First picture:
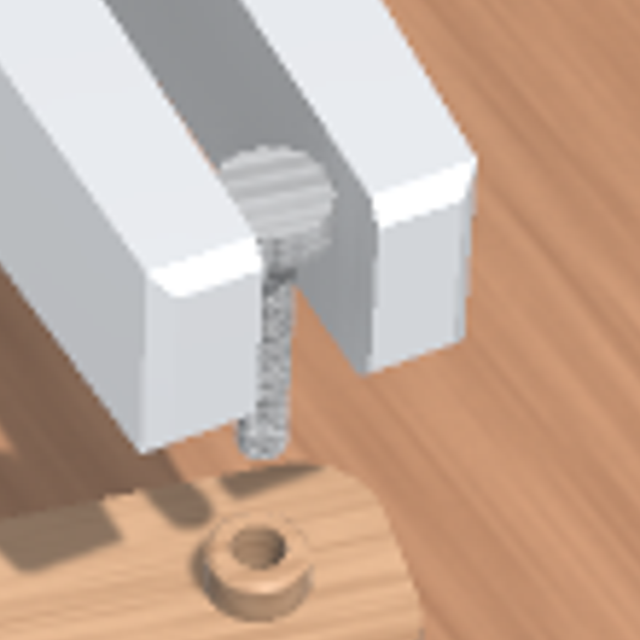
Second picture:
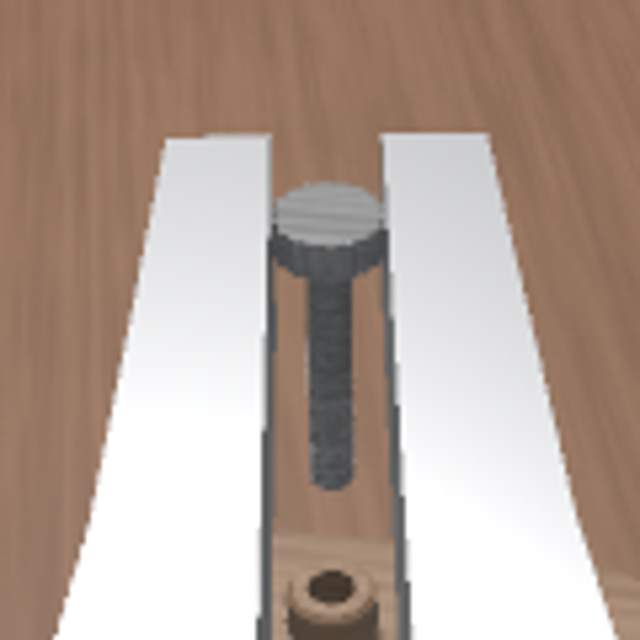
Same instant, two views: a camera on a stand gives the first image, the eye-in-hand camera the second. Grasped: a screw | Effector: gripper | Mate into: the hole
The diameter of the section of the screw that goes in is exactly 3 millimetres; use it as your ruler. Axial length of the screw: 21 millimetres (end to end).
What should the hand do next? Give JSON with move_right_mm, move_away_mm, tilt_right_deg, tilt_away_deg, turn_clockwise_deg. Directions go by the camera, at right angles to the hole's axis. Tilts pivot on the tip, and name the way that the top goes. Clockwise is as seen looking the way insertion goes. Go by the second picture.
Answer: {"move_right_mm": -0.2, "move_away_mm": -0.1, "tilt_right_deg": 0, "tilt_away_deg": 0, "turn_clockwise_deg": 0}
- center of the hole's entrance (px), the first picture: x=258, y=547
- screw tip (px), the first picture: x=261, y=442
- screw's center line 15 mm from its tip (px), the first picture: x=269, y=264
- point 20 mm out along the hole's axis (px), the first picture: x=269, y=317
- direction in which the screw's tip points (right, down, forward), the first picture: [-0.05, 0.67, 0.74]
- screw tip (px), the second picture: x=332, y=477
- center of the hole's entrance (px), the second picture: x=331, y=587
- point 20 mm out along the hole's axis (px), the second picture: x=327, y=348
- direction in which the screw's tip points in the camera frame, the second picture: [0.02, 0.89, 0.46]
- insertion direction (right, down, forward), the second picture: [0.02, 0.89, 0.45]
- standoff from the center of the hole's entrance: 9 mm
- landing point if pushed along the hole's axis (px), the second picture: x=333, y=586
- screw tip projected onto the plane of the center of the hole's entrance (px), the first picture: x=256, y=549
